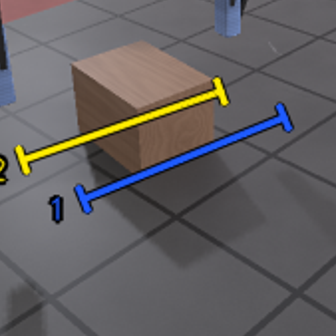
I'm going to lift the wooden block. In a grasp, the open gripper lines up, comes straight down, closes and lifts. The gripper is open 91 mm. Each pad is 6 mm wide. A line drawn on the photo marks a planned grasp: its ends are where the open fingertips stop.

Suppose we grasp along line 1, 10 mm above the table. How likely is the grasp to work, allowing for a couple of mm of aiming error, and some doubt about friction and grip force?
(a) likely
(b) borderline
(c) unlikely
c
